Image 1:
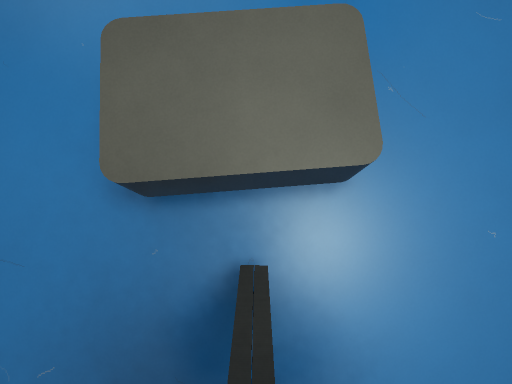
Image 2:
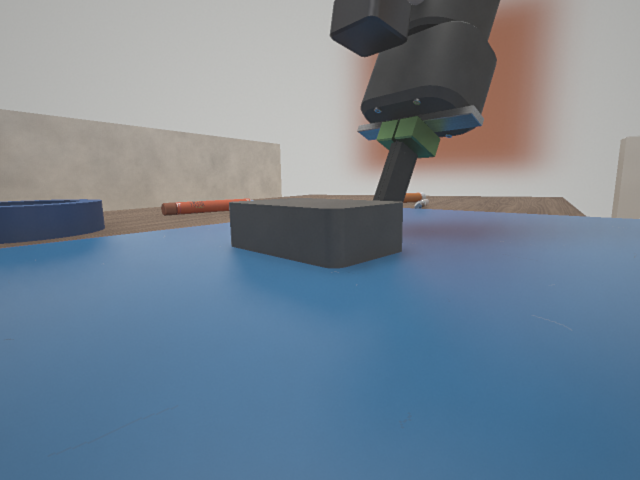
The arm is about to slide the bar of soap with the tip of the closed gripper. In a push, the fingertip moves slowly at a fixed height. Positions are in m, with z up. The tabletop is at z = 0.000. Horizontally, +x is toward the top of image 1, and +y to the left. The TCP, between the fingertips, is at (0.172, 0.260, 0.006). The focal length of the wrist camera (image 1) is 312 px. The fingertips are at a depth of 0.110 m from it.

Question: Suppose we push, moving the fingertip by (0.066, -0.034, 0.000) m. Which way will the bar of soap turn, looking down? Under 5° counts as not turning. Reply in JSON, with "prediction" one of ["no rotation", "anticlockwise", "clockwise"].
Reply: {"prediction": "anticlockwise"}

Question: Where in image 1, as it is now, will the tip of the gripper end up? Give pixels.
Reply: (339, 116)

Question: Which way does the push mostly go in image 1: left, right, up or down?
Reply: up

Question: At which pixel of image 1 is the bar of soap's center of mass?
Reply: (239, 106)

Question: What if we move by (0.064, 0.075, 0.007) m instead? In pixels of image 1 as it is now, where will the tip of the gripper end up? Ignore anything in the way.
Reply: (48, 111)
